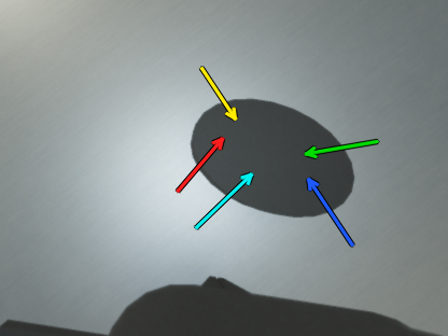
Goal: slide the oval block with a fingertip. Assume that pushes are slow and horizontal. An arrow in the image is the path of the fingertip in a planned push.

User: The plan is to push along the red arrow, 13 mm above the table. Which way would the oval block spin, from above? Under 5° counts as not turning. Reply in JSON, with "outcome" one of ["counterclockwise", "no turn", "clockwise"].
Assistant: {"outcome": "clockwise"}
